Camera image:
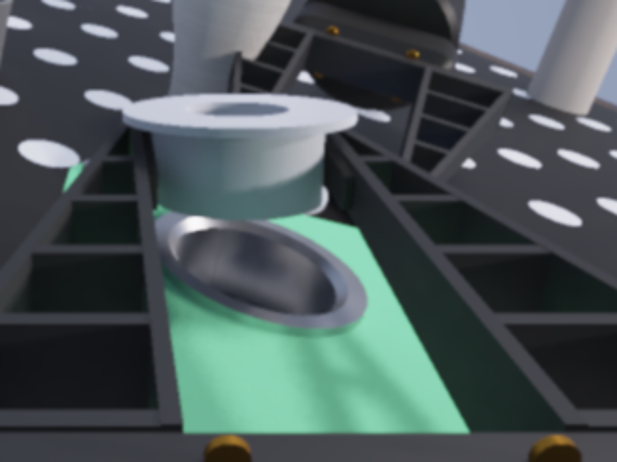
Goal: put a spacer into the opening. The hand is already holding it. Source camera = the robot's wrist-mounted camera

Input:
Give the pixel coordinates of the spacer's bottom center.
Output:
(236,197)
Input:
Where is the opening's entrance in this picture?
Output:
(257,261)
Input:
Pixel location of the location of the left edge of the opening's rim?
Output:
(179,233)
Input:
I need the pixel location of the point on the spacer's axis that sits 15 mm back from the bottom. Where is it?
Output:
(236,131)
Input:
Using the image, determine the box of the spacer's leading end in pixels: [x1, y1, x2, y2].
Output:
[153, 178, 322, 220]
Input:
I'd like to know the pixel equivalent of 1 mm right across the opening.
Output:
4.5
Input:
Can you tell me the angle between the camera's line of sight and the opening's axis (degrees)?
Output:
65
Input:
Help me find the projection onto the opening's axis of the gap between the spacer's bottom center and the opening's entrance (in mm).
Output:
12.9
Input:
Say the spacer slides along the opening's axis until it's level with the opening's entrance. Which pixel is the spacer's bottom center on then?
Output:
(220,247)
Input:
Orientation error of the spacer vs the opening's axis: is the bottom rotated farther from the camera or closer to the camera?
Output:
Closer
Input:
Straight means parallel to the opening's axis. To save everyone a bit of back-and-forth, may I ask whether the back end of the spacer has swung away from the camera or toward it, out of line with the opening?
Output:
Away
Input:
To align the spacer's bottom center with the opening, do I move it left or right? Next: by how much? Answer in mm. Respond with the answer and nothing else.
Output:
8.9 mm right
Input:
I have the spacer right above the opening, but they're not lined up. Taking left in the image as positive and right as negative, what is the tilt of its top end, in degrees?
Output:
17°
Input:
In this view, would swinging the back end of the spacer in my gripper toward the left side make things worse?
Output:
Yes
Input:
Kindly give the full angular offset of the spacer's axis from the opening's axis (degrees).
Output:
18
